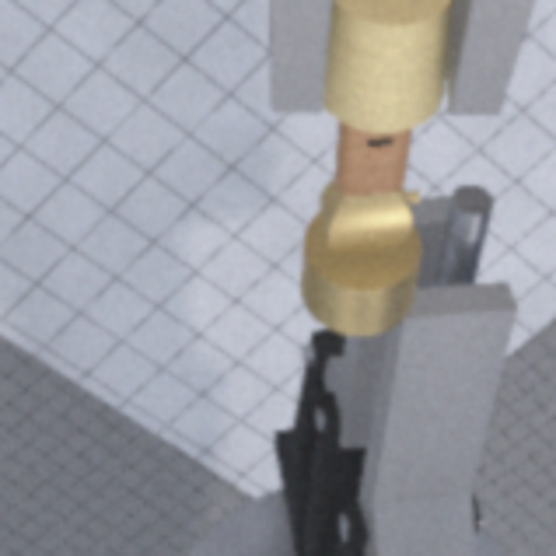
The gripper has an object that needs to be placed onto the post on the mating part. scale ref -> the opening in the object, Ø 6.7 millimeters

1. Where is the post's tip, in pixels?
(472, 199)

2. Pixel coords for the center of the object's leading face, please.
(356, 291)

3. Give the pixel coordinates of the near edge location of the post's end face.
(470, 213)

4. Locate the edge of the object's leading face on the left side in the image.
(301, 280)

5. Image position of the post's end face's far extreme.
(475, 185)

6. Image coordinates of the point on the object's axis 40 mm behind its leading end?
(380, 77)

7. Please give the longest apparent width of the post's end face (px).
43 px

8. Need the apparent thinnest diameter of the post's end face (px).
29 px

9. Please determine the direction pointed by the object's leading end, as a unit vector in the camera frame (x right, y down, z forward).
[0.02, 0.67, 0.74]

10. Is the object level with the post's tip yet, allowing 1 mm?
No

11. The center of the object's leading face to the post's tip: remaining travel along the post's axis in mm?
6.0 mm

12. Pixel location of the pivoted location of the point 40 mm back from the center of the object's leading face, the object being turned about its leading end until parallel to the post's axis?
(392, 63)

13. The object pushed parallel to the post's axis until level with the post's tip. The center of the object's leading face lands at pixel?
(352, 319)

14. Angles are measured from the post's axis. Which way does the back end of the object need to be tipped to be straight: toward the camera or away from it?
The back end needs to be tipped away from the camera.

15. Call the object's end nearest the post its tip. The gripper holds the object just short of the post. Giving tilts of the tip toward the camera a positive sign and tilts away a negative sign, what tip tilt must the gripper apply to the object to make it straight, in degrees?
+4°

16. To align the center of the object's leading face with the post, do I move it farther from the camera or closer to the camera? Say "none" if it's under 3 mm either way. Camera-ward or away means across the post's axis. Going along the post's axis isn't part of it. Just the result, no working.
Farther

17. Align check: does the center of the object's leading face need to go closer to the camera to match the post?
No

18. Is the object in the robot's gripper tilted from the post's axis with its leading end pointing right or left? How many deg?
Right, 1°

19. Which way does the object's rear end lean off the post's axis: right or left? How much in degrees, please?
Left, 1°

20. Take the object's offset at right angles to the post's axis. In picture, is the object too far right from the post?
No

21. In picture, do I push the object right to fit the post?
Yes
